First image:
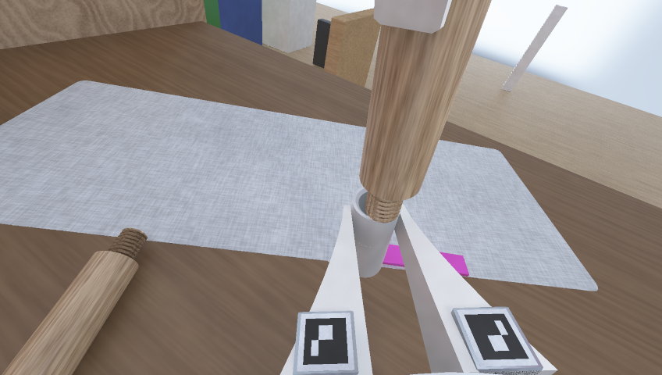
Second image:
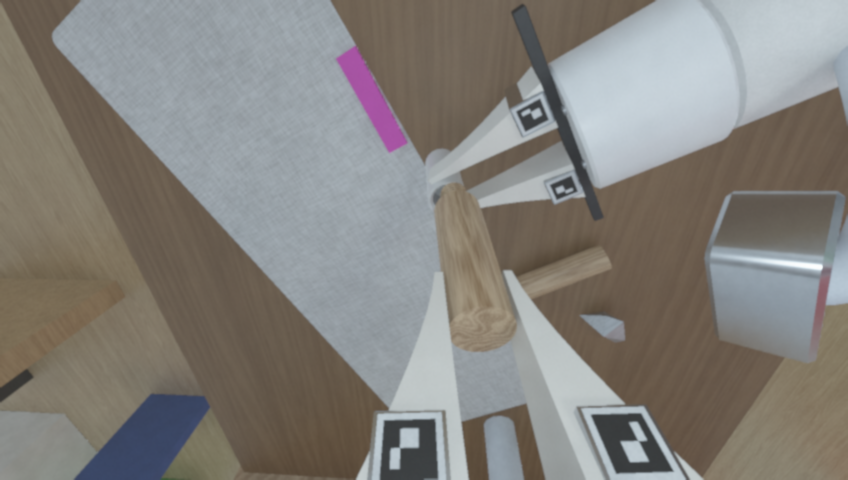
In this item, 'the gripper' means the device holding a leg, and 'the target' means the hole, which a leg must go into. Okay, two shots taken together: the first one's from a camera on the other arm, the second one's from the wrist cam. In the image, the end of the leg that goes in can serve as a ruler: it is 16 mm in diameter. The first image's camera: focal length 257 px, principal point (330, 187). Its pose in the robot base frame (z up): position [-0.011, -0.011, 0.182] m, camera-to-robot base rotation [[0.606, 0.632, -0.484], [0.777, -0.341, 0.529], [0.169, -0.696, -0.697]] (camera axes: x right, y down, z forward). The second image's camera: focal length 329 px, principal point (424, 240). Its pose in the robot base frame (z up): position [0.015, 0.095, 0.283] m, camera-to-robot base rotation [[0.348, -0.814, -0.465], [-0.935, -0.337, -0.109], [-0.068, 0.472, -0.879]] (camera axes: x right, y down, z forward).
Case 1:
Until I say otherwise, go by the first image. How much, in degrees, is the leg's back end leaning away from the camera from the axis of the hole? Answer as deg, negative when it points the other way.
0
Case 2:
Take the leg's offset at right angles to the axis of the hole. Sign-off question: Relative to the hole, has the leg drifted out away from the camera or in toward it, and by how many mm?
In toward the camera, 4.4 mm
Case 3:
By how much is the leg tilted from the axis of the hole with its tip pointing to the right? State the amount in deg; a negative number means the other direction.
0
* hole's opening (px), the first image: (376, 201)
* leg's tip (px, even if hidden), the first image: (381, 210)
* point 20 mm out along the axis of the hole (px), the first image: (383, 170)
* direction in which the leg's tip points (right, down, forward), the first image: [-0.02, 0.70, 0.72]
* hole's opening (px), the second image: (447, 199)
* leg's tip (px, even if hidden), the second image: (453, 193)
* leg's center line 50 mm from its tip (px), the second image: (463, 242)
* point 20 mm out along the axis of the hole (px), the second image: (450, 216)
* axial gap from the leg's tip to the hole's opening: 0.2 mm
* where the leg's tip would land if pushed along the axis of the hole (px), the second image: (453, 193)
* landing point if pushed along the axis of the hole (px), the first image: (381, 210)
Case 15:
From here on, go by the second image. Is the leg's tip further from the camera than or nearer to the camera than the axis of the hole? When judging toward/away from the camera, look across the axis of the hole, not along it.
nearer
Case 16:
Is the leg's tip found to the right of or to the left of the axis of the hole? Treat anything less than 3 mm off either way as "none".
right
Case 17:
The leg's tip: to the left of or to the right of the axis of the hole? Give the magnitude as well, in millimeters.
right, 4.3 mm
